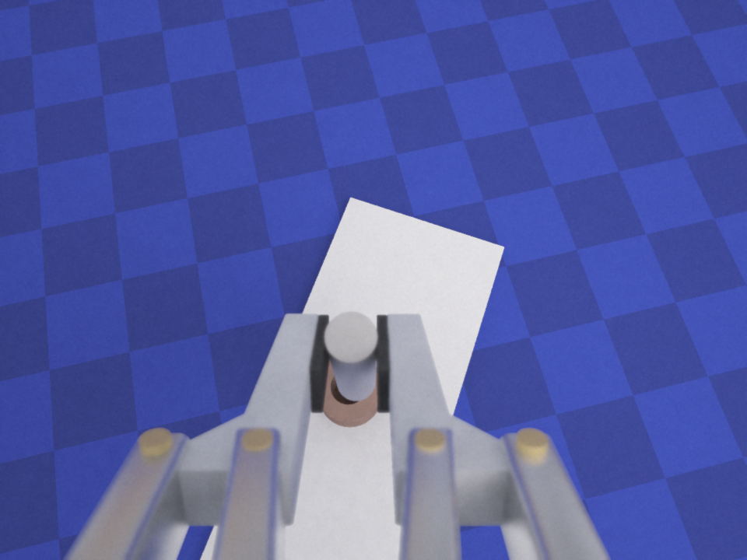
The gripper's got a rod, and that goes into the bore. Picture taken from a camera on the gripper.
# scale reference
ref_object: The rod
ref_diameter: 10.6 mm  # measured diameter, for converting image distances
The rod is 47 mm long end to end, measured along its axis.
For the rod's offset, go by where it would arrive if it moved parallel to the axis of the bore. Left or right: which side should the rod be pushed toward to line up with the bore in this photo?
left
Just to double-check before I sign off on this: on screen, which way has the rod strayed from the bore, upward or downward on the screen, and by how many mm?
Downward, 1.5 mm
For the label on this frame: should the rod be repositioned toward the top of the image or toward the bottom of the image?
Top
